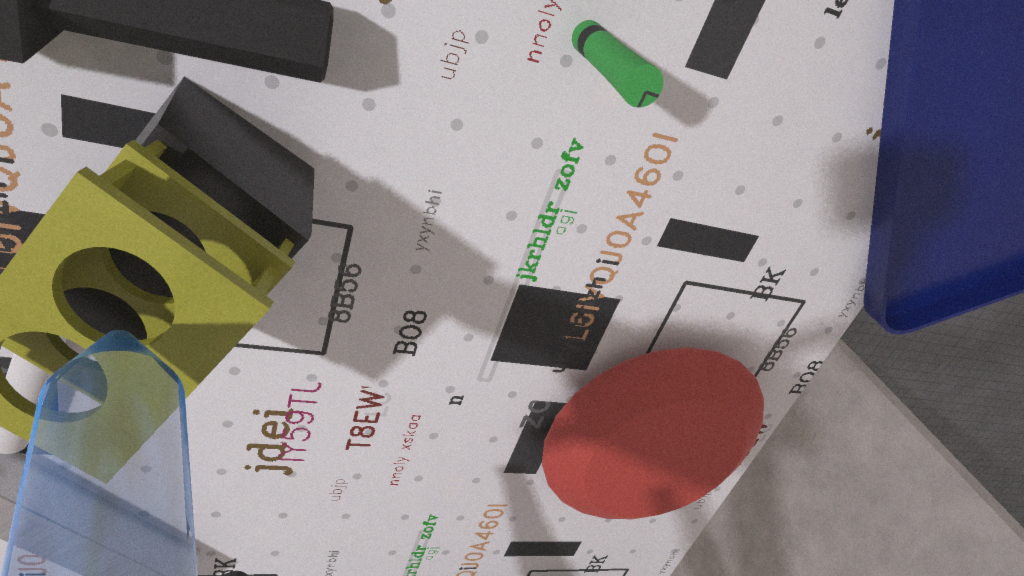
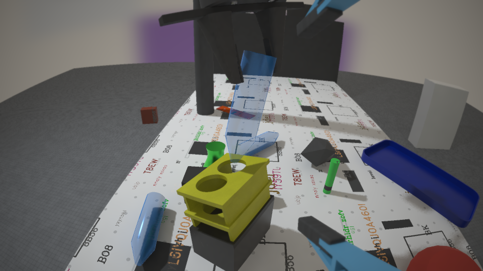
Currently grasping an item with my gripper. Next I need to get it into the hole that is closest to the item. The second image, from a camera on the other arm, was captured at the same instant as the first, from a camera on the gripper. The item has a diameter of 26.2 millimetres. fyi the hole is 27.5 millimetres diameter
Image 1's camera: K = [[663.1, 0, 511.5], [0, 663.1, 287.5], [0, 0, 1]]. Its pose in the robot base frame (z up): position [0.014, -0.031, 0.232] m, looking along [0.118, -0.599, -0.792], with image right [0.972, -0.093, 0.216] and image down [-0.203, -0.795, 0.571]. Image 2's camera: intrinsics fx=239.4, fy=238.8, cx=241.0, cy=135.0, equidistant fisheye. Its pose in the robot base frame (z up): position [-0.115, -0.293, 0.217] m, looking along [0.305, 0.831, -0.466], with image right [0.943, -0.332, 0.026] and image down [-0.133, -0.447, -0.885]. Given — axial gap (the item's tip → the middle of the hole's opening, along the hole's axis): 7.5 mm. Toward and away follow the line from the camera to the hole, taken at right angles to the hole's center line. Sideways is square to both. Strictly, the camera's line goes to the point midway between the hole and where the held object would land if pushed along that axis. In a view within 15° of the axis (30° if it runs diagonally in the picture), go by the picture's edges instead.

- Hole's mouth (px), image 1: (114, 299)
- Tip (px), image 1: (118, 341)
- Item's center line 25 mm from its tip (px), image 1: (114, 408)
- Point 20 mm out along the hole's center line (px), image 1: (70, 343)
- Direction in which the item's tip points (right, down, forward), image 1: [-0.42, -0.48, 0.77]
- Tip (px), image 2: (234, 161)
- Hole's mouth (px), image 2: (231, 165)
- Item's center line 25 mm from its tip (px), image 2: (240, 136)
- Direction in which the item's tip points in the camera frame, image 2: [-0.22, 0.91, 0.36]
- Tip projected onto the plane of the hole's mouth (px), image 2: (235, 168)
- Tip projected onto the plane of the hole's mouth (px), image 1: (132, 325)
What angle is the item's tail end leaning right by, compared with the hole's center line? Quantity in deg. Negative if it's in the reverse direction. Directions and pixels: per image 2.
22
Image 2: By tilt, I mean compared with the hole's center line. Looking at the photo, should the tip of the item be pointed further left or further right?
It should be pointed further right.
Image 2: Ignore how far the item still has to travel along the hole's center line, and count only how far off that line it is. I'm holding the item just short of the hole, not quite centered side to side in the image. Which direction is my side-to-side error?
Rightward.
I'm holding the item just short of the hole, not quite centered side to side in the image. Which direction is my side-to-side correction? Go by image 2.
Leftward.
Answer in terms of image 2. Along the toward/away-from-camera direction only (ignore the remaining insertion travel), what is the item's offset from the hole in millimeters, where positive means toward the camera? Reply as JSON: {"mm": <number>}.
{"mm": 6.9}
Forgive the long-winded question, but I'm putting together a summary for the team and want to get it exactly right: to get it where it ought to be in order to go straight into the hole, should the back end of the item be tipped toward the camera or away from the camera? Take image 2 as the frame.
Away
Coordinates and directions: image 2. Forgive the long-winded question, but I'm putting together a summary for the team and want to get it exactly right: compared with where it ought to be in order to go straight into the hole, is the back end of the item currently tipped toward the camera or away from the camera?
Toward
